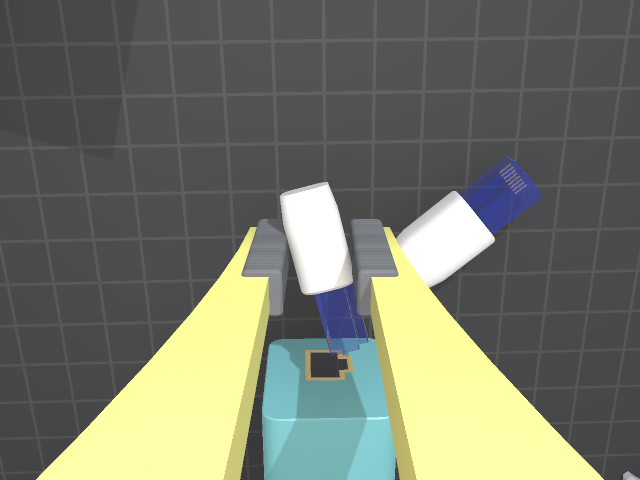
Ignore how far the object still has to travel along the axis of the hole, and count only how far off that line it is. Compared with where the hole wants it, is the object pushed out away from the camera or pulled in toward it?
Pulled in
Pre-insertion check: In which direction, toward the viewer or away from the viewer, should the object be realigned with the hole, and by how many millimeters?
Away from the viewer, 5 mm
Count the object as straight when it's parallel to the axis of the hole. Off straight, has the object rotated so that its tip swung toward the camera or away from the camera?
Toward the camera
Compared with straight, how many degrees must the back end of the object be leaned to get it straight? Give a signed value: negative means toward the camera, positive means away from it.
-9°
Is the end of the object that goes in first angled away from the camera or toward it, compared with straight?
toward
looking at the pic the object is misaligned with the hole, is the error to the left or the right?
to the right
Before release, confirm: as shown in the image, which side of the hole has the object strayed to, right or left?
Right
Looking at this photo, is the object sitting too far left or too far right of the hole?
It's sitting too far right.
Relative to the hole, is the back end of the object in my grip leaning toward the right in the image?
No
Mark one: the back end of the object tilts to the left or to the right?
left
